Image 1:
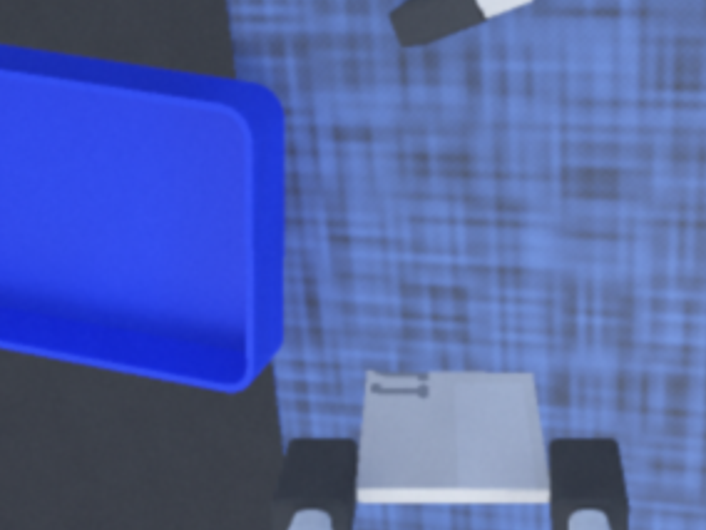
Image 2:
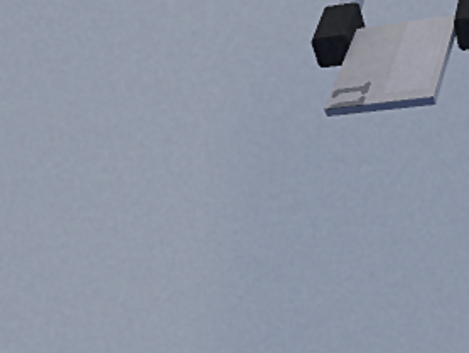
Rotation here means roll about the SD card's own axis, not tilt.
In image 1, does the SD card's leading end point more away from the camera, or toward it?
away
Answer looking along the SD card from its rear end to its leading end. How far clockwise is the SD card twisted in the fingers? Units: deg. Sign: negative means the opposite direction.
2
